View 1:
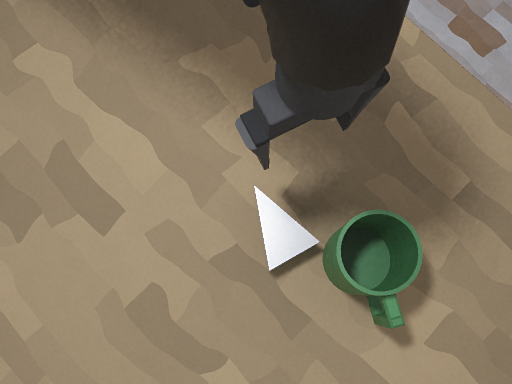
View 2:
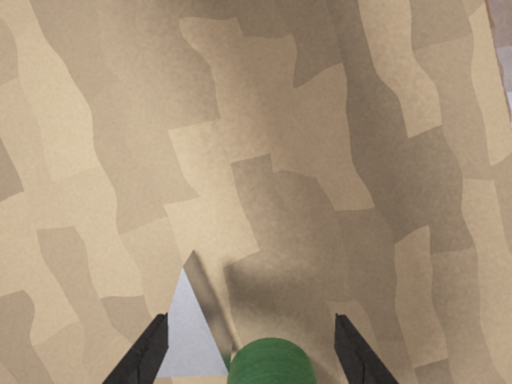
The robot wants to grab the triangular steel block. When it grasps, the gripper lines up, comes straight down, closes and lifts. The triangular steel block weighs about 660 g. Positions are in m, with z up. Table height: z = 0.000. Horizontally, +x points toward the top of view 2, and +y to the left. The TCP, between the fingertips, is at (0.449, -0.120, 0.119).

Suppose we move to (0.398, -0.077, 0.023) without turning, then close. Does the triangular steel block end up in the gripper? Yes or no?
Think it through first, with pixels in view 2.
Open fingertips: (145, 326) and (241, 326)
Their height above the table: 0.023 m
Way in: clear.
The fingers overlap it by 0.017 m from their tips.
Width at the pads: 0.041 m
Once gripped, the pads press on it about 20° from head-on.
Weight: about 660 g
Center of mass: (192, 325), 0.000 m horizontally from the middle of where it's gripped
The pads can hold that.
Answer: Yes

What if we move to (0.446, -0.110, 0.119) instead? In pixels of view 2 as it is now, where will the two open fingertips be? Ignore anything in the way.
(143, 336) and (309, 337)

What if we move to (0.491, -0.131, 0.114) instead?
(194, 228) and (360, 229)
